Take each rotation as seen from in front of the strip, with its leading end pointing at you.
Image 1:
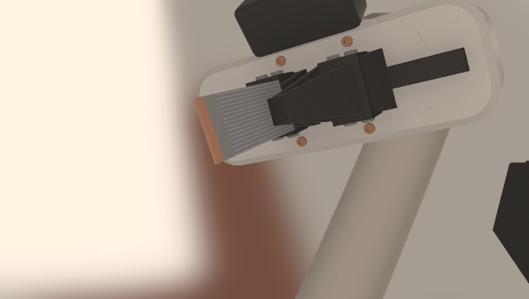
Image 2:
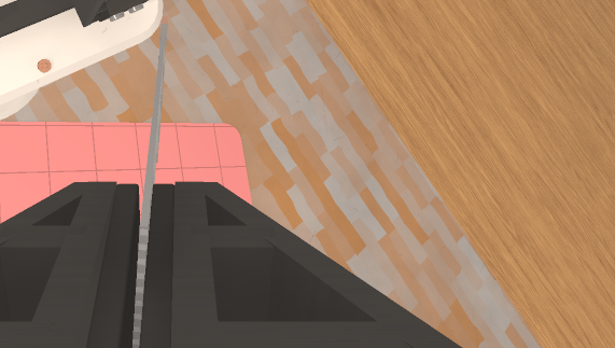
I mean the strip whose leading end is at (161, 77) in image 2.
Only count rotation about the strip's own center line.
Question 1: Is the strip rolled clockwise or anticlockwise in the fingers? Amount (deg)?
anticlockwise, 5 degrees

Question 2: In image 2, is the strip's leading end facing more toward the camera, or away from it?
away

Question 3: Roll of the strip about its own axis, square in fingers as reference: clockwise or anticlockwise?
anticlockwise
